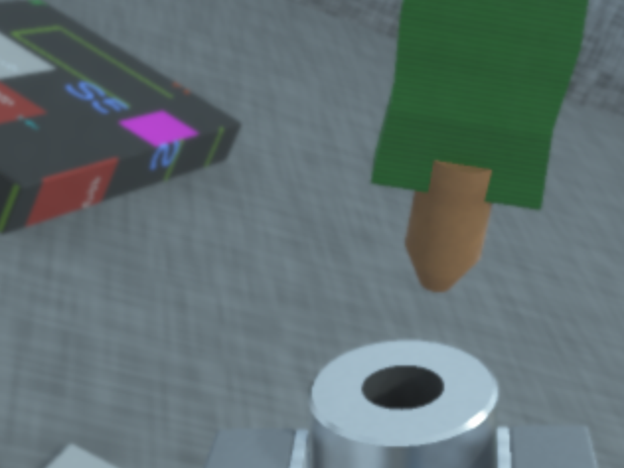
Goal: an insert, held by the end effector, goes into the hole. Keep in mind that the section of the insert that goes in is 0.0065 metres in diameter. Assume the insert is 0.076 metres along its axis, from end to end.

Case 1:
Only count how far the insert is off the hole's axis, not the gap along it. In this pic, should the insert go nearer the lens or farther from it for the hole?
Farther
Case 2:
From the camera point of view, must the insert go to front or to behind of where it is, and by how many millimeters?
To behind, 2.4 mm
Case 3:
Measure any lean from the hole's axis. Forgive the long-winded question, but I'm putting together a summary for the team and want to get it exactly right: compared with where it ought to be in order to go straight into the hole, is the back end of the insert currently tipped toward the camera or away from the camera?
Toward
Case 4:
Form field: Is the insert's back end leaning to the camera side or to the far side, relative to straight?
The back end leans 9° to the camera side.
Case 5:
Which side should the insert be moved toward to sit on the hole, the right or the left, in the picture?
left
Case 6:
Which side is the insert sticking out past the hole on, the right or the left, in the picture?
right
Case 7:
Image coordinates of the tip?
(435, 282)
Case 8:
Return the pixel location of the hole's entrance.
(403, 386)
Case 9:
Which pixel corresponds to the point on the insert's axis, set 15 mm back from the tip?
(467, 130)
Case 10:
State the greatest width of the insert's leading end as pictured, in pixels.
34 px
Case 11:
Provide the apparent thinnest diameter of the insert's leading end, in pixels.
20 px
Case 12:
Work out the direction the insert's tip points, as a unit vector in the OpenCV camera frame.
[-0.19, 0.87, 0.45]
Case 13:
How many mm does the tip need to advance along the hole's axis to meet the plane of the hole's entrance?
11.5 mm
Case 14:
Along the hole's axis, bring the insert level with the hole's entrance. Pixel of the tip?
(437, 400)
